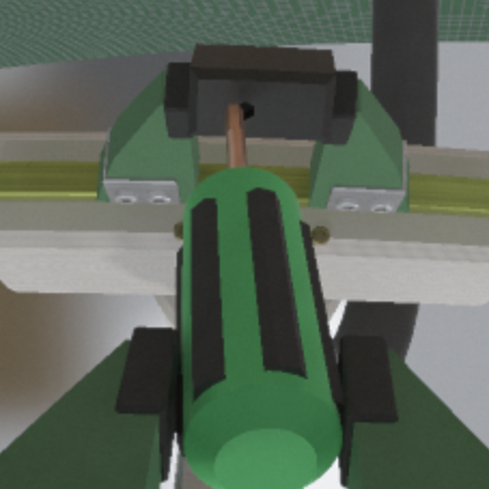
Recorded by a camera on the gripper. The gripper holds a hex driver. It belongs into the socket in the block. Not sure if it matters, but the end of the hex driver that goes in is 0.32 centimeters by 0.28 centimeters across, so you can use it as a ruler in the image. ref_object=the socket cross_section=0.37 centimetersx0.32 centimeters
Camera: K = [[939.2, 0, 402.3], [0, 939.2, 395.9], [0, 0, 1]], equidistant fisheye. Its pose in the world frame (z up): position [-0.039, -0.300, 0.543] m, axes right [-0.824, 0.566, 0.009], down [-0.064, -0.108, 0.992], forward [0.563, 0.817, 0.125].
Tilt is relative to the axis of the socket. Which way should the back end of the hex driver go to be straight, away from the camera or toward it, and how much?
Toward the camera, 3 degrees.
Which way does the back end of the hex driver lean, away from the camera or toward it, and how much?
Away from the camera, 3 degrees.
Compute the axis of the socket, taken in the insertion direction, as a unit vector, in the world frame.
[0.58, 0.63, -0.52]
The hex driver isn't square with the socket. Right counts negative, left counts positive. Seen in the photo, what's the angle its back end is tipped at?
-4°
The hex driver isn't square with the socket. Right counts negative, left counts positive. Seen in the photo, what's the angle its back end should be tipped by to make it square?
4°
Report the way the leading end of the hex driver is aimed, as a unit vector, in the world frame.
[0.60, 0.56, -0.57]
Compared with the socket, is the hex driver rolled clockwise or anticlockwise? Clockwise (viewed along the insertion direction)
Clockwise
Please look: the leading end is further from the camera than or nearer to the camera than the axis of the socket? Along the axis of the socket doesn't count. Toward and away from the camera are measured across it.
Nearer
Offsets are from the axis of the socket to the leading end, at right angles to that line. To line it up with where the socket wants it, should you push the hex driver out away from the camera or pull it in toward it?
Push out
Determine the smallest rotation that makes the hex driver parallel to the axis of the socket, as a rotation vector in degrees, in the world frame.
[4, -1, 3]
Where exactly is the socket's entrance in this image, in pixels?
(244, 110)
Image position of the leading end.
(233, 111)
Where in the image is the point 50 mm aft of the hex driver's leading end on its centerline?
(246, 275)
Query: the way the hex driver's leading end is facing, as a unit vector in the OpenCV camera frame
[-0.18, -0.67, 0.72]
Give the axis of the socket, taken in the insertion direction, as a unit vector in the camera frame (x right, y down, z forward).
[-0.12, -0.62, 0.78]
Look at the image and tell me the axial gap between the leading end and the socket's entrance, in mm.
4.6 mm
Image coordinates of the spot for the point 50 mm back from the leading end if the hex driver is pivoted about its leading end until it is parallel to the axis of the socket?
(220, 254)
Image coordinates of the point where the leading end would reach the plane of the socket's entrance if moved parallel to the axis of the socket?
(234, 101)
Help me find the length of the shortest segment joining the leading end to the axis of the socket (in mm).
2.5 mm
